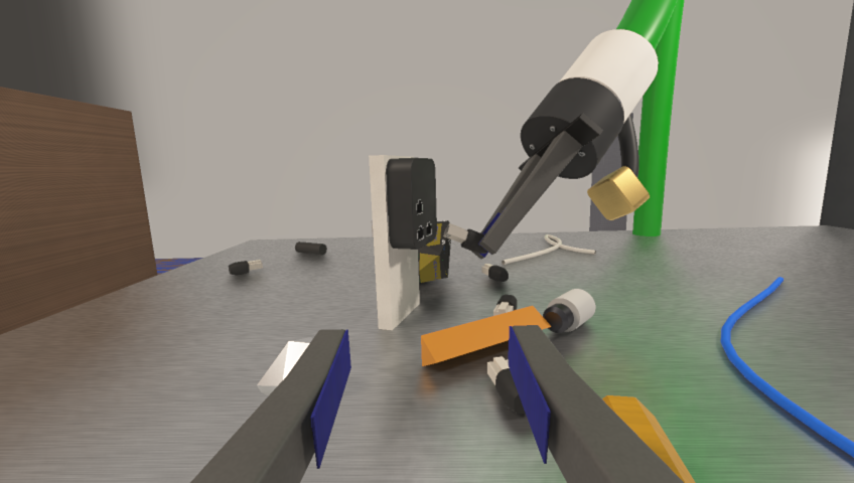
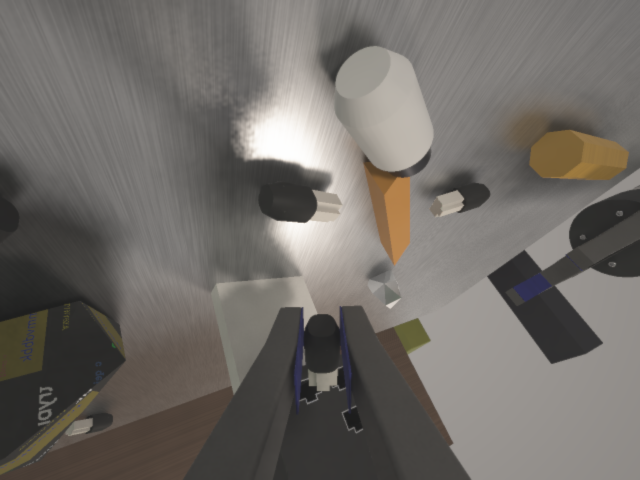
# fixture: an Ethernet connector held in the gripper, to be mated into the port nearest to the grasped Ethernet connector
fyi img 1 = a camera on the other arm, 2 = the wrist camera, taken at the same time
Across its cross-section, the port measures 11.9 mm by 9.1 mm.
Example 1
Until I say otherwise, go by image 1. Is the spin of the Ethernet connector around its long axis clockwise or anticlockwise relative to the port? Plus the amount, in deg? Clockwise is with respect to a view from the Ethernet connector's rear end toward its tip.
28 degrees clockwise
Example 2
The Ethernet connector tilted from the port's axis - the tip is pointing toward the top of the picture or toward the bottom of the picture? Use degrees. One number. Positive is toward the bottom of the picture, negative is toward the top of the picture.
-20
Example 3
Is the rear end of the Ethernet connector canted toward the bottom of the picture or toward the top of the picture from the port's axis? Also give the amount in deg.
20 degrees down
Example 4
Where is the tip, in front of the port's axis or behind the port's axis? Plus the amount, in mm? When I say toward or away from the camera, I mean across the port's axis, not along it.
0.0 mm
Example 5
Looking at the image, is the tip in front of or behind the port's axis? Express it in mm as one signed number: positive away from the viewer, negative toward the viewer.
0.0
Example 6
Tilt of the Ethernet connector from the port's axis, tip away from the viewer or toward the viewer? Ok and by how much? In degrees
27 degrees toward
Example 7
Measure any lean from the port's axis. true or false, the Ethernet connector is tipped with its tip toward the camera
true
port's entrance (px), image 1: (429, 230)
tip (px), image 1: (446, 230)
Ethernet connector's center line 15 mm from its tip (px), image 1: (464, 237)
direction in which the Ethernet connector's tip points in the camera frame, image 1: [-0.92, -0.35, -0.15]
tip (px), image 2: (322, 378)
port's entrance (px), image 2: (307, 387)
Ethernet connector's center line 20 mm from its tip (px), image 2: (322, 349)
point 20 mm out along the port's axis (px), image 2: (330, 373)
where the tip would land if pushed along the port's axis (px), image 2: (307, 387)
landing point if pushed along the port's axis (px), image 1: (429, 230)
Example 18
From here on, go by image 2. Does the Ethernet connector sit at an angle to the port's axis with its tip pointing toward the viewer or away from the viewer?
away
